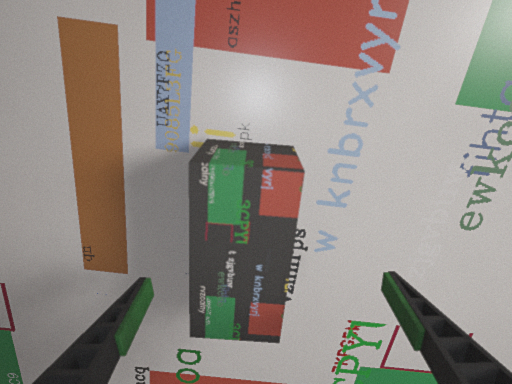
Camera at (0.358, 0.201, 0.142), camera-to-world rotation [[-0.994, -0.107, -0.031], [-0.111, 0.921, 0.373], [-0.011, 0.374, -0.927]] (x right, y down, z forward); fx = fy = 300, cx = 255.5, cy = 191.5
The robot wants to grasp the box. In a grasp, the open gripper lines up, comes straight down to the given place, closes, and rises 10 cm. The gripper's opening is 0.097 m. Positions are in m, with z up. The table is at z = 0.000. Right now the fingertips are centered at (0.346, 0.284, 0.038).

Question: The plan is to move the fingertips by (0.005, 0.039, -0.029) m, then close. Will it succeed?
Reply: No.
